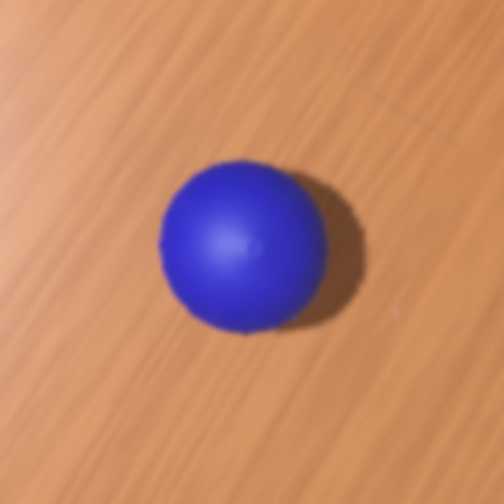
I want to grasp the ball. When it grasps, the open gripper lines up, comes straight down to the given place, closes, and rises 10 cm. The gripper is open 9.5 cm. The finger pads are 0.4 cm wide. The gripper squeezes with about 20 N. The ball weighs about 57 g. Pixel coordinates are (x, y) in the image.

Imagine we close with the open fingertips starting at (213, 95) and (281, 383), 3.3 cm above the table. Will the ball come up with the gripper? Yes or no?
Yes
